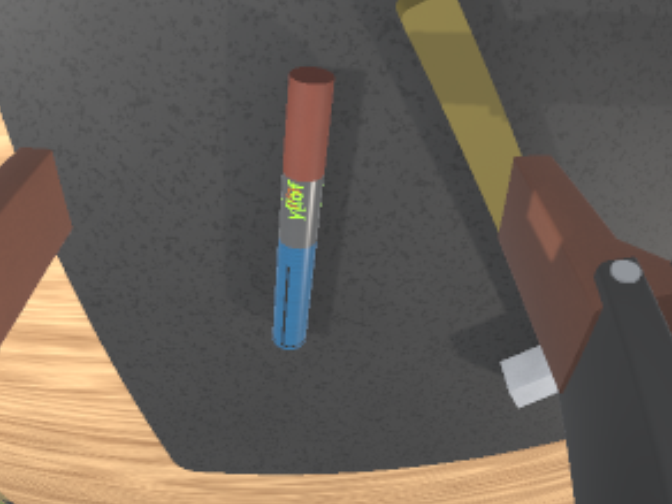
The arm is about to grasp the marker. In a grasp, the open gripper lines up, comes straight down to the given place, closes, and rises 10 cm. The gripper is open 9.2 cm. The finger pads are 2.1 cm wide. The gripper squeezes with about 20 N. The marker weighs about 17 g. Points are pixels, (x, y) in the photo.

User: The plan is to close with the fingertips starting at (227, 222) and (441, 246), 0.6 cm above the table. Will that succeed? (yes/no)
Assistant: yes
